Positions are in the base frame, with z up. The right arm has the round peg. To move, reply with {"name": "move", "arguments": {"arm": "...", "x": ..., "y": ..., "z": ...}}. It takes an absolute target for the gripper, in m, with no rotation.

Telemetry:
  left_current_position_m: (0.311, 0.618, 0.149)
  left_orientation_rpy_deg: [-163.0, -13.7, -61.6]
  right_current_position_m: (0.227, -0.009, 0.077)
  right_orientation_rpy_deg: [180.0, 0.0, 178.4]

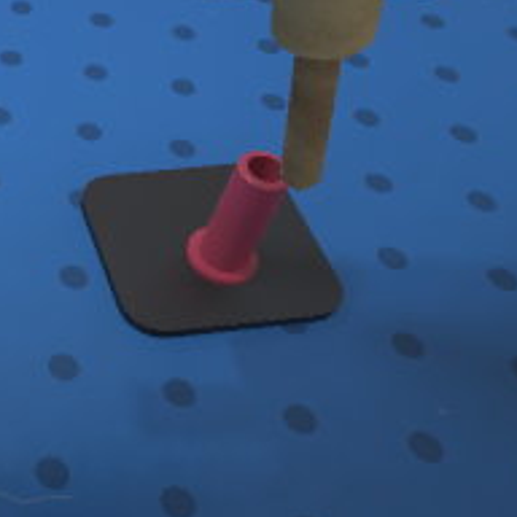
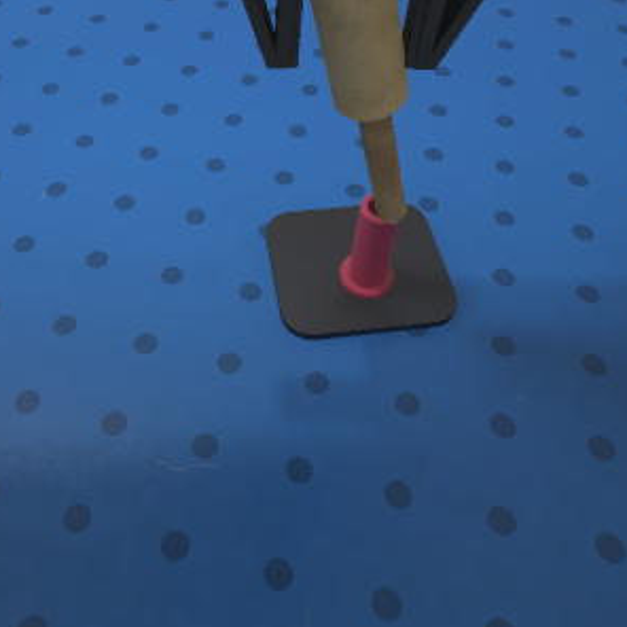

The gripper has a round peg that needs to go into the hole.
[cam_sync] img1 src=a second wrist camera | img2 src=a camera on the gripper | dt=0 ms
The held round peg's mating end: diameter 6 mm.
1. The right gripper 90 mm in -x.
{"name": "move", "arguments": {"arm": "right", "x": 0.137, "y": -0.009, "z": 0.077}}
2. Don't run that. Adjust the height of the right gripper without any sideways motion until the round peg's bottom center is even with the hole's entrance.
{"name": "move", "arguments": {"arm": "right", "x": 0.227, "y": -0.009, "z": 0.070}}
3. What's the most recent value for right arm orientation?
[180.0, 0.0, 178.4]
